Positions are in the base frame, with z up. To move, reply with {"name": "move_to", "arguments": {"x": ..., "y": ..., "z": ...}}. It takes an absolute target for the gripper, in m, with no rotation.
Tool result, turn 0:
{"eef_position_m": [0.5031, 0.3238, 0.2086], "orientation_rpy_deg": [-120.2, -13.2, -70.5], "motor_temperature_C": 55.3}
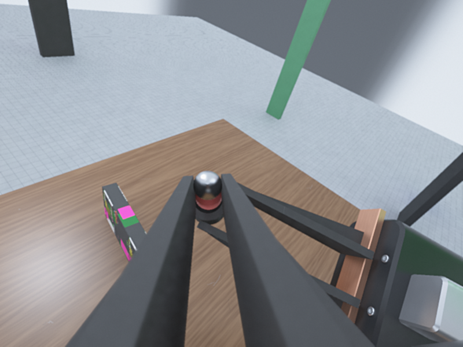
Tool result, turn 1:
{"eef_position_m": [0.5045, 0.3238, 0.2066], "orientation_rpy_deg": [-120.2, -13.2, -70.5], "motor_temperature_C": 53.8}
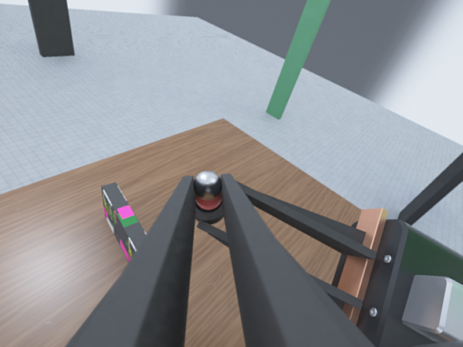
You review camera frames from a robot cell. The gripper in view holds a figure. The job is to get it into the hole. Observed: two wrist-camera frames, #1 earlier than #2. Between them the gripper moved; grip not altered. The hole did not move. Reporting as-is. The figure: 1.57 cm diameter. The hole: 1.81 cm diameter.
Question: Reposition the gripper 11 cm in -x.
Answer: {"name": "move_to", "arguments": {"x": 0.3945, "y": 0.3238, "z": 0.2066}}
